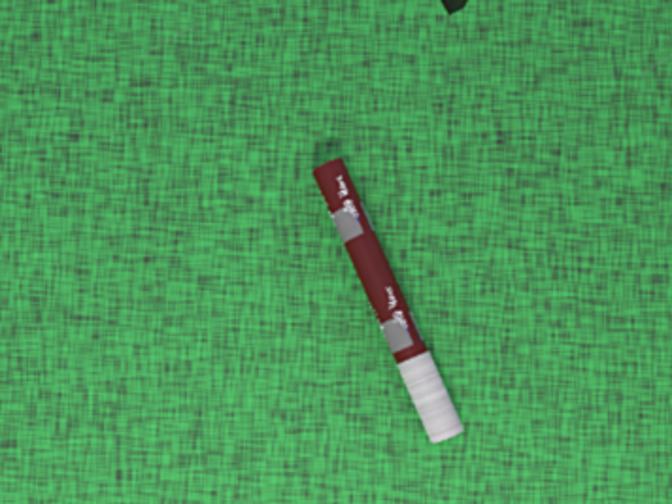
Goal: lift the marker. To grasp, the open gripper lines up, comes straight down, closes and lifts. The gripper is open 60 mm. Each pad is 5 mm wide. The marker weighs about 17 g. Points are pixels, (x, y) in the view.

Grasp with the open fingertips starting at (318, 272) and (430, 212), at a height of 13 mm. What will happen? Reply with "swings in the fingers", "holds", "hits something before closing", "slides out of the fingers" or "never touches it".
slides out of the fingers
